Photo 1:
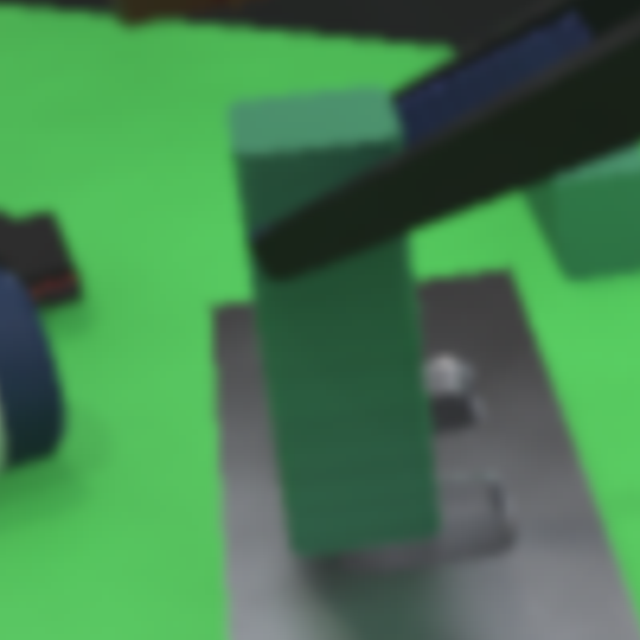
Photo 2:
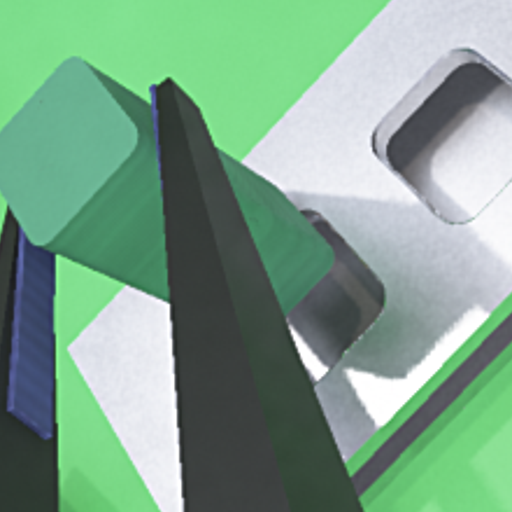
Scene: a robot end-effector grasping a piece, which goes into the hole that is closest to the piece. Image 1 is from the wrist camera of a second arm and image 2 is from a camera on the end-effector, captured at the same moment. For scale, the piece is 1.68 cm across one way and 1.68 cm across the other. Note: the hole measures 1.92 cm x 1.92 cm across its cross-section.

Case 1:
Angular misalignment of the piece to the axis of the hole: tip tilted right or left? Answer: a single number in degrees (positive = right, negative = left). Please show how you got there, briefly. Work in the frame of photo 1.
Tip at (361, 510)
30 mm back along its center line: (330, 264)
If it were straight, that would be at (328, 264)
The difference has a component of 1.3 px right
At about 9.53 px/mm, that's 1.3 / 9.53 = 0.1 mm
Its back end leans asin(0.1 / 30) = 0° that way
Answer: 0
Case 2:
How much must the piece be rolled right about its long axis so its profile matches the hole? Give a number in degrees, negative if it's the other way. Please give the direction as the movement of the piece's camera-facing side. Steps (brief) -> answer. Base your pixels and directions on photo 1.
Across its tip, its midline runs from (286, 520) to (435, 500)
Matched to the hole, that would run from (286, 520) to (435, 500)
So it's rolled about 0°
Answer: 0
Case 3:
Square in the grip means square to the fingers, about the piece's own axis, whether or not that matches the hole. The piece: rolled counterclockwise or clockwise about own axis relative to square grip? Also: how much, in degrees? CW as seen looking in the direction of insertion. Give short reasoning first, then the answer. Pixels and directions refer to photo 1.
Across its tip, its midline runs from (286, 520) to (435, 500)
Square in the fingers, that would run from (287, 512) to (435, 509)
So it's rolled about 13° counterclockwise
Answer: 13° counterclockwise
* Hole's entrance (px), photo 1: (424, 521)
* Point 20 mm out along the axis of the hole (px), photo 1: (405, 362)
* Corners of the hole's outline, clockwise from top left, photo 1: (333, 493), (496, 470), (519, 551), (345, 576)
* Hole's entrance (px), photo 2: (300, 299)
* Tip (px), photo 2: (262, 259)
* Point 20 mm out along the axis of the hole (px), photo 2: (224, 258)
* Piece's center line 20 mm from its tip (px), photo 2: (185, 217)
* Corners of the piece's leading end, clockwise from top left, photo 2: (269, 177), (340, 257), (255, 348), (190, 261)
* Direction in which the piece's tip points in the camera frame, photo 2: [0.57, 0.44, 0.69]
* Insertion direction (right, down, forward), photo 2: [0.57, 0.44, 0.69]
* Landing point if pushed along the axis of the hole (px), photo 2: (271, 264)
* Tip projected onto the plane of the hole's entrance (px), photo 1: (363, 530)
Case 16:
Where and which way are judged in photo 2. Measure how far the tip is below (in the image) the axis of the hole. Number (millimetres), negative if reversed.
-2.2
